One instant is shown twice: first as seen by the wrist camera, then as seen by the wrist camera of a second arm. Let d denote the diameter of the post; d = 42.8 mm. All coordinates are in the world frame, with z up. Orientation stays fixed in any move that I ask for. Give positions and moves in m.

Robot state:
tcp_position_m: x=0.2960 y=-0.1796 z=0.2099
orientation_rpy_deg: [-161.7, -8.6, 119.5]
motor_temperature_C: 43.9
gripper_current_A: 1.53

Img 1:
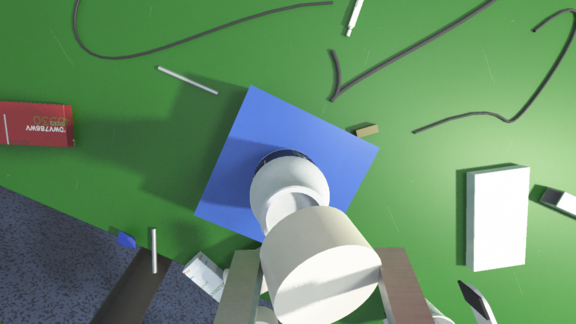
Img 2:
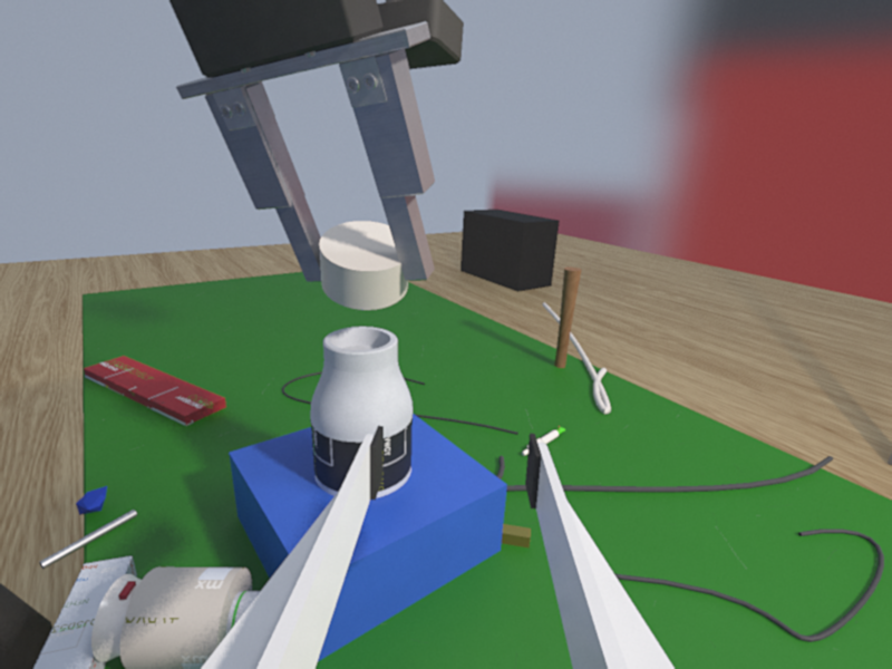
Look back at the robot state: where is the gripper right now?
x=0.2960 y=-0.1796 z=0.2099
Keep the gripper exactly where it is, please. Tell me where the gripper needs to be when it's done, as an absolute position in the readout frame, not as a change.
x=0.2960 y=-0.1796 z=0.2099
